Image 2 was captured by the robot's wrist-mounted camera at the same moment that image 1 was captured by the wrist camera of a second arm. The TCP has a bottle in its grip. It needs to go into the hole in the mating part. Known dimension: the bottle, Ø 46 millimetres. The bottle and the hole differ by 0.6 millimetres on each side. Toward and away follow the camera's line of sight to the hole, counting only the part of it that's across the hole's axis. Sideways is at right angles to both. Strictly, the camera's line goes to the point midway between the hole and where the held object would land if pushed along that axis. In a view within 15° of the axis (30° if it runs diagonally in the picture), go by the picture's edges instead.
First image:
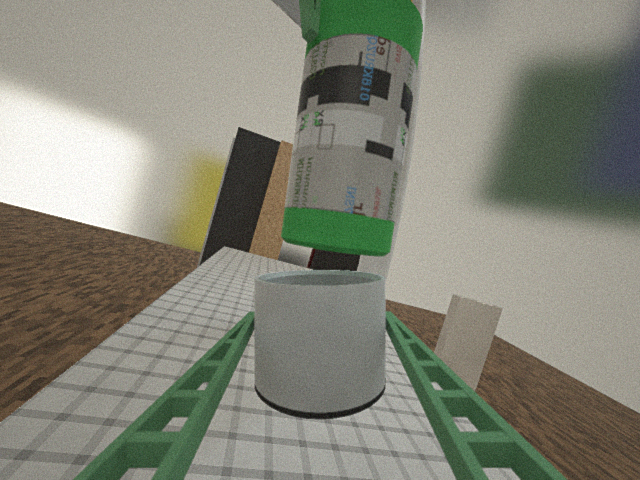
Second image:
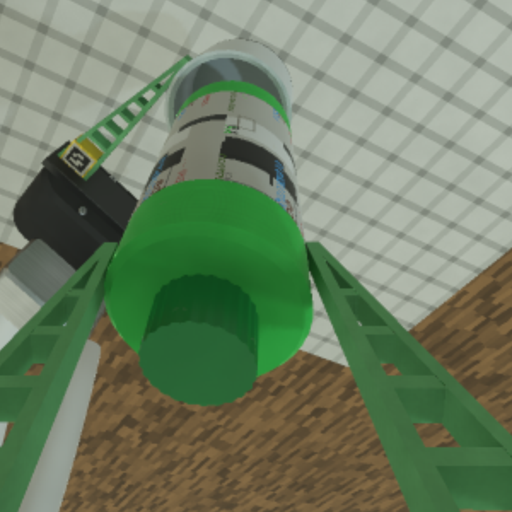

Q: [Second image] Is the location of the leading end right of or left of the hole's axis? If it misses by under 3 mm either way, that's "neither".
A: right

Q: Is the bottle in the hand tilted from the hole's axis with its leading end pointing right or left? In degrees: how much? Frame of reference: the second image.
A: left, 7°

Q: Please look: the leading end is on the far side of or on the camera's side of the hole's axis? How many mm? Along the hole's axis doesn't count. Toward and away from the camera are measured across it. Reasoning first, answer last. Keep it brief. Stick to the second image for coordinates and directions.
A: The second image: leading end at x=232, y=133, hole at x=226, y=114
The first image: leading end at x=334, y=248, hole at x=319, y=276
Let g be the gap along the axis, d the offset away from the second image's camera, and s the offset to the right in the second image
s ≈ 5.7 mm
In the second image it looks 5.7 mm out along the axis: 0.31 g + 0.95 d - 0.05 s = 5.7
In the first image it looks 11.7 mm out along the axis: 0.99 g - 0.12 d + 0.04 s = 11.7
Solving: g = 11.9 mm, d = 2.4 mm
Final answer: far side, 2.4 mm

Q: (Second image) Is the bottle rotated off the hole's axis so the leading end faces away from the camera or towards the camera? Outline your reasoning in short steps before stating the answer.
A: Leading end at x=232, y=133
50 mm back along its center line: x=221, y=205
If it were straight, that would be at x=208, y=186
The difference has a component of 12.8 px away from the camera
At about 3.03 px/mm, that's 12.8 / 3.03 = 4.2 mm
Its tail end leans asin(4.2 / 50) = 5° that way, so its leading end points towards the camera
Final answer: towards
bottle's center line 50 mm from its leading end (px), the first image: x=350, y=130
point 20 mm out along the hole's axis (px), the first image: x=319, y=229
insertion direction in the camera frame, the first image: [0.00, 1.00, -0.01]
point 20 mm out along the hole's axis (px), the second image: x=218, y=128
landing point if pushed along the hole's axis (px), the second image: x=236, y=125
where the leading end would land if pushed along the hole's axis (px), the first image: x=334, y=276

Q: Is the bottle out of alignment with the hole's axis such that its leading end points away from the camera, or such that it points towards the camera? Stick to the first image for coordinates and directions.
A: away

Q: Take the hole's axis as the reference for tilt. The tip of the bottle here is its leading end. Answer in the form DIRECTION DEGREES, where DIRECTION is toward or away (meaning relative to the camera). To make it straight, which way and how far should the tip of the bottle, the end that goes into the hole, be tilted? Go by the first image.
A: toward 2
